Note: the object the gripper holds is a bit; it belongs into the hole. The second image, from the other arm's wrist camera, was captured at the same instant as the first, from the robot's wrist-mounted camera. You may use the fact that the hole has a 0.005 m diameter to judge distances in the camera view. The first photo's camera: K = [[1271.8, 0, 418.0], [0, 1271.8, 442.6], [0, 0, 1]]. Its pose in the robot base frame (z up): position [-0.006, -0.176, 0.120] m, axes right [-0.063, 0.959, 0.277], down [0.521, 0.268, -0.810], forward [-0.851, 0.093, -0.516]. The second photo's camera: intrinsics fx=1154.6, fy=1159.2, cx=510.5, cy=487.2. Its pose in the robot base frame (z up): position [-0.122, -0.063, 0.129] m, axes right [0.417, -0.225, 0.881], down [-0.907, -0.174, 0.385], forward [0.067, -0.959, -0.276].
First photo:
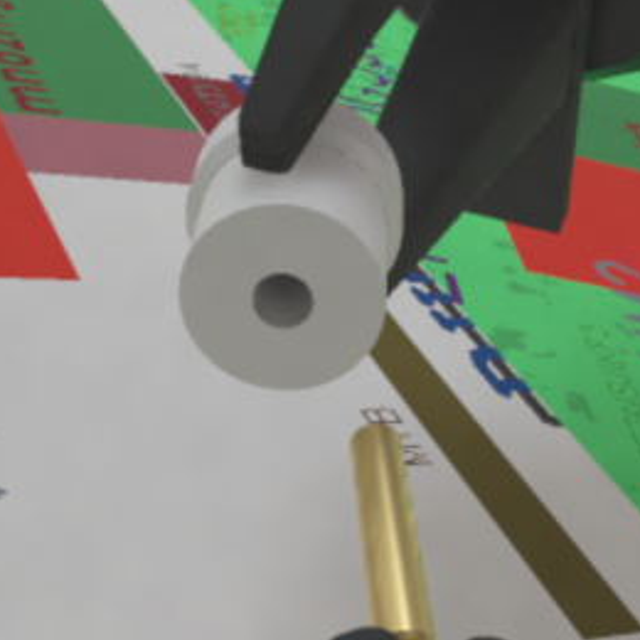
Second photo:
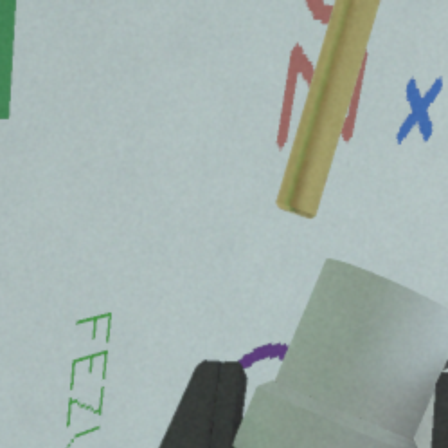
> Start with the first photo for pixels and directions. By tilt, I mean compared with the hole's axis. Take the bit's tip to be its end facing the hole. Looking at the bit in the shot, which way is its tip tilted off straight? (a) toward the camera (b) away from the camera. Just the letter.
a
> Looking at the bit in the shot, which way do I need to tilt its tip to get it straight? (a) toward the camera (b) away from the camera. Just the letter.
b
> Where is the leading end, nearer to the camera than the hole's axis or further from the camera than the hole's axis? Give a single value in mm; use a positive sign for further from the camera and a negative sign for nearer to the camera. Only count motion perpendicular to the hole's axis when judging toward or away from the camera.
11.0
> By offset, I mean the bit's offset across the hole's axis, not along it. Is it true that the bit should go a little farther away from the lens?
No
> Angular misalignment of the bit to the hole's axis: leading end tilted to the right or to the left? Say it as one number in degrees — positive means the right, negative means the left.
-6
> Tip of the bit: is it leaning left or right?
Left.
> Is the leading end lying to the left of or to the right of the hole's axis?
right
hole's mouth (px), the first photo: (282, 301)
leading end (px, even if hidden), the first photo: (375, 441)
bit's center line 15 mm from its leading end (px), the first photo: (393, 563)
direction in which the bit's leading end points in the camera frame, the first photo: [-0.12, -0.61, 0.78]
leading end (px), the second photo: (294, 213)
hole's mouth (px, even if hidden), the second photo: (395, 290)
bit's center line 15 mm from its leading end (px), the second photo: (336, 72)
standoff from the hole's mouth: 2.5 mm
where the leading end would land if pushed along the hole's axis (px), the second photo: (285, 235)
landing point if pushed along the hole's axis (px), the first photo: (375, 424)
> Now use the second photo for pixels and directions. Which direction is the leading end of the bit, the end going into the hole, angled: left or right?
right
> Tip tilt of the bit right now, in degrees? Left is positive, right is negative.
-6°
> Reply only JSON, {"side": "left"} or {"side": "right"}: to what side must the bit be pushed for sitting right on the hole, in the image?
{"side": "right"}
